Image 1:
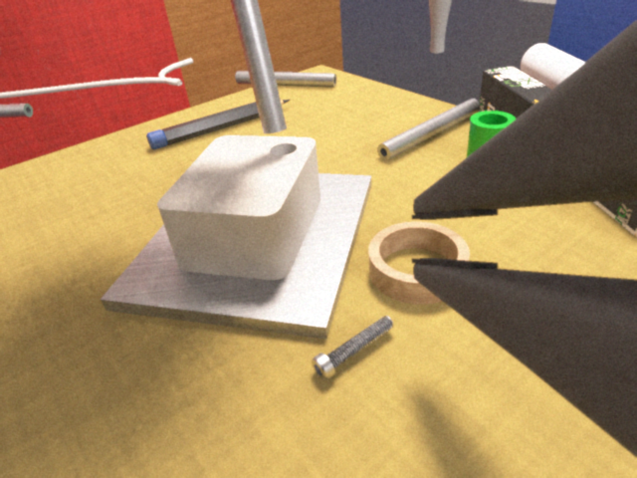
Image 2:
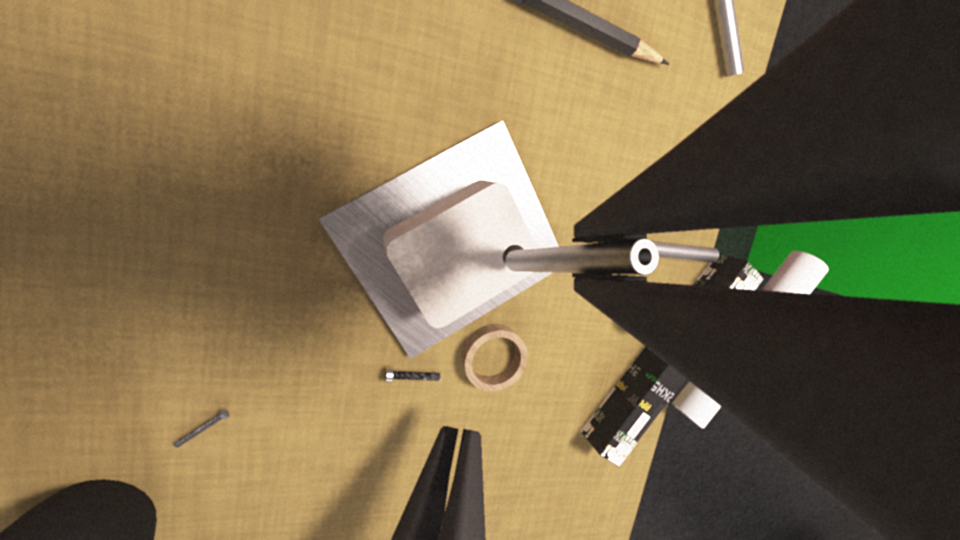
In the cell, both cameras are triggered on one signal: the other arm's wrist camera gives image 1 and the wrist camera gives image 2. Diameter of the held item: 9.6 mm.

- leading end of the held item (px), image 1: (275, 130)
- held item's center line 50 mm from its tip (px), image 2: (580, 258)
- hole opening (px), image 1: (283, 149)
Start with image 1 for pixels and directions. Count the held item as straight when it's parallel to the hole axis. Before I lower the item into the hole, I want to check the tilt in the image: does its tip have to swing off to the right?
No
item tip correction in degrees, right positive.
-5
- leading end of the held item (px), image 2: (515, 261)
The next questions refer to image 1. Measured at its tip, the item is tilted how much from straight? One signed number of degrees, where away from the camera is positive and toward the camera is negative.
-14°
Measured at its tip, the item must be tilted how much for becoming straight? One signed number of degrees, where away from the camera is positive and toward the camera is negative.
+14°
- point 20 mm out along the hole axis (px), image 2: (530, 267)
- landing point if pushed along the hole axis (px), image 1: (278, 151)
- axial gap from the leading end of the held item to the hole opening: 9 mm
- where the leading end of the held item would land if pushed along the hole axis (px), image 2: (508, 256)
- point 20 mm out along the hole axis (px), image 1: (277, 102)
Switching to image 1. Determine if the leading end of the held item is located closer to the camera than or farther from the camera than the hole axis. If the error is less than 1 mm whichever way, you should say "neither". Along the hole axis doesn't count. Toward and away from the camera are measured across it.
closer
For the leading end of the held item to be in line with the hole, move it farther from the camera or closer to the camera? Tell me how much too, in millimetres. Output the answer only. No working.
farther, 2 mm
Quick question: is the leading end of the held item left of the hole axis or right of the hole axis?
left
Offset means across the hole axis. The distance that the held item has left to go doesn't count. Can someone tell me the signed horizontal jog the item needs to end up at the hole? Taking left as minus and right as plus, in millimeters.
+2 mm
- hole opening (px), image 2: (514, 256)
